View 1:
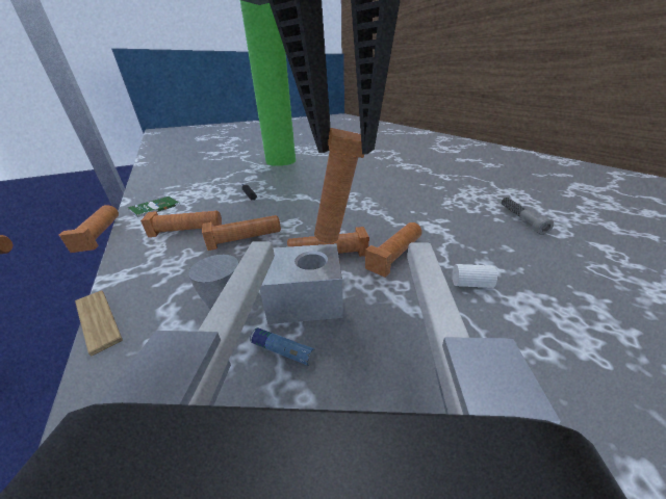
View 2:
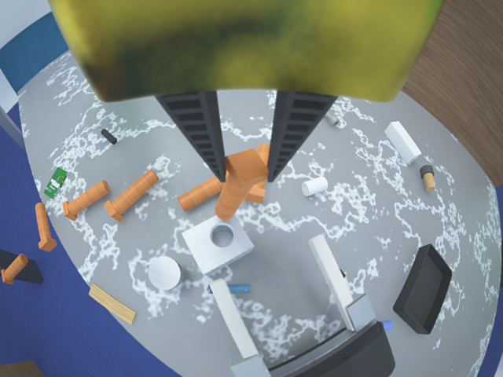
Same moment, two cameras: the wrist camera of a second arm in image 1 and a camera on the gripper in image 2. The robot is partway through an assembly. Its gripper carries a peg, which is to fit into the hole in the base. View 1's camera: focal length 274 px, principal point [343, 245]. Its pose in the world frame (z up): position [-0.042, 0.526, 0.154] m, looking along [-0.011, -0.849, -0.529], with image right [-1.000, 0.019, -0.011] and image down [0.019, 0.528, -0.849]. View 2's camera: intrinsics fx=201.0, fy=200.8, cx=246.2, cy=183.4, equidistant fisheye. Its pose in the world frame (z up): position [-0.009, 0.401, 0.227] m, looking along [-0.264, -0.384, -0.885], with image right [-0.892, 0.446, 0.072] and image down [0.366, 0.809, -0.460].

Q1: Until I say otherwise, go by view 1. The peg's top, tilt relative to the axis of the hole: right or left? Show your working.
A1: Tip at [326, 237]
50 mm back along its center line: [339, 177]
If it were straight, that would be at [322, 174]
The difference has a component of 15.7 px right
At about 1.45 px/mm, that's 15.7 / 1.45 = 10.8 mm
Its top leans asin(10.8 / 50) = 12° that way, so its tip points left
Final answer: right
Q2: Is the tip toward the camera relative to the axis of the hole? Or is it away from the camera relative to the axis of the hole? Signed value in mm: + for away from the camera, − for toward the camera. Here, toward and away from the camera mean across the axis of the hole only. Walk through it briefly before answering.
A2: View 1: tip at [326, 237], hole at [311, 259]
View 2: tip at [224, 211], hole at [222, 234]
Let g be the gap along the axis, d the offset away from view 1's camera, and s the offset to the right in view 1
s ≈ 12.4 mm
In view 1 it looks 16.6 mm out along the axis: 0.82 g + 0.57 d - 0.02 s = 16.6
In view 2 it looks 21.8 mm out along the axis: 0.23 g + 0.92 d + 0.32 s = 21.8
Solving: g = 8.6 mm, d = 17.2 mm
Final answer: +17.2
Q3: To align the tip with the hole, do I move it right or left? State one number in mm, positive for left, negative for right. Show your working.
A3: Tip at [326, 237], hole at [311, 259]
Gap along the axis ≈ 8.7 mm
Pushed straight in, it lands at [326, 246]
Its miss has a component of 16.1 px right
Scale that way ≈ 1.3 px/mm
Offset = 16.1 / 1.3 = 12.4 mm
Final answer: +12.4
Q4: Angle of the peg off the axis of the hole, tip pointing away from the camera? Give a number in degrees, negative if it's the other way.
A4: +4
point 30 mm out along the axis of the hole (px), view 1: [308, 224]
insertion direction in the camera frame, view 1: [0.01, 0.85, 0.53]
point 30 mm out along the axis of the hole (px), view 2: [220, 226]
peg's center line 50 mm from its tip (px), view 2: [237, 186]
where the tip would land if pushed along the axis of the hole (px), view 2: [224, 214]
